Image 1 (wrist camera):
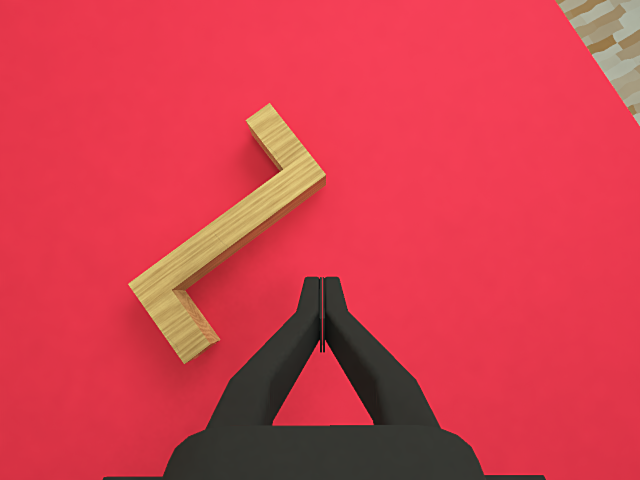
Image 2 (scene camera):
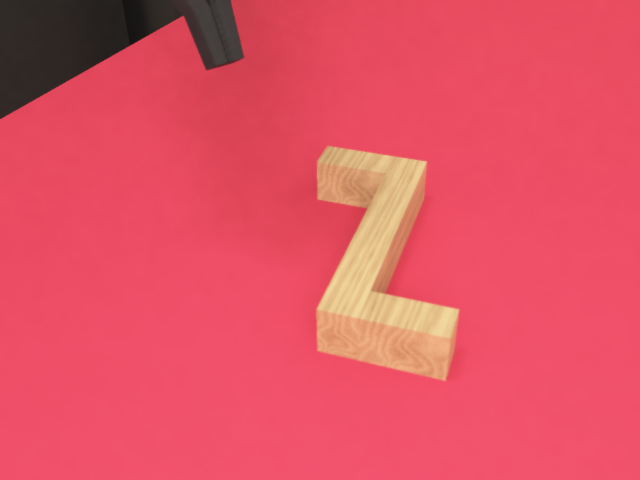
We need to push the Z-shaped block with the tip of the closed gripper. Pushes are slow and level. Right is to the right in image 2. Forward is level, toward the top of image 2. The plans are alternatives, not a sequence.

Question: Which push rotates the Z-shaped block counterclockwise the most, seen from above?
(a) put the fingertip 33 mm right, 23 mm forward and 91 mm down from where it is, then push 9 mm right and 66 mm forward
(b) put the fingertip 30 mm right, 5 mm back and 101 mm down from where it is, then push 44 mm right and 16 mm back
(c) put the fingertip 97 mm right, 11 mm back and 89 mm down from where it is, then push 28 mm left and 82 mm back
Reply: (b)

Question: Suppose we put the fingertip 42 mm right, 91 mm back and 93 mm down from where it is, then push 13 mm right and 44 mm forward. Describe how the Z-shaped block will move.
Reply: It slides along with almost no turn.

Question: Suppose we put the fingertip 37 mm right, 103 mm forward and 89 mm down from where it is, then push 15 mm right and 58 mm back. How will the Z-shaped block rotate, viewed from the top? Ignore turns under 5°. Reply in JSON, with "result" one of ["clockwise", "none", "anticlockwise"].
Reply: {"result": "none"}

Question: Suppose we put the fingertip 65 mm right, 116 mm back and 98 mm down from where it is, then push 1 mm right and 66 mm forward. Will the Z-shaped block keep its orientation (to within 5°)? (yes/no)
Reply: yes
